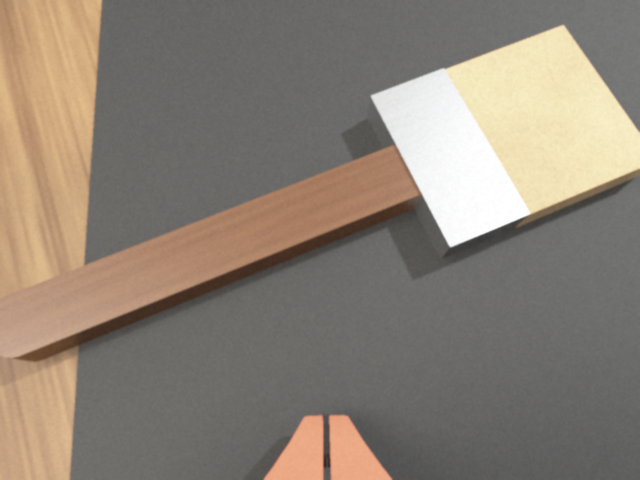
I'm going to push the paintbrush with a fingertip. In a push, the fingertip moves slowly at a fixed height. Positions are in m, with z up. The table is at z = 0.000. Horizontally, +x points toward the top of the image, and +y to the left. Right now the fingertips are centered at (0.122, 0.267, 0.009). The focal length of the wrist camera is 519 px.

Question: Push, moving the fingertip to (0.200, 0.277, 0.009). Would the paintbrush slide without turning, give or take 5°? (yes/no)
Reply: no

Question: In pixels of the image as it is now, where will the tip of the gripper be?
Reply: (294, 158)

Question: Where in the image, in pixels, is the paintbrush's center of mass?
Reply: (394, 181)

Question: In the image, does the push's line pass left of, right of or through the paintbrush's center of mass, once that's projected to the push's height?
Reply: Left of it
